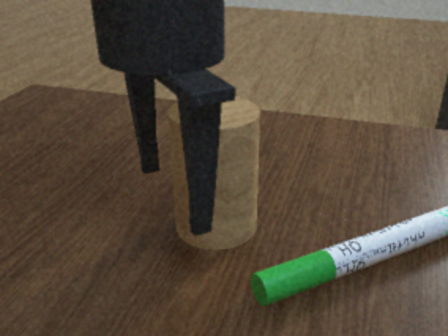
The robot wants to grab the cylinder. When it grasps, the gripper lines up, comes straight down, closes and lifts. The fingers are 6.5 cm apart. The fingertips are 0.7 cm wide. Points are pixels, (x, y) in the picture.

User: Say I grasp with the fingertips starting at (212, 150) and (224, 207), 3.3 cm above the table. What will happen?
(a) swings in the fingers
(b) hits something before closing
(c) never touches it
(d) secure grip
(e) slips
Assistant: d
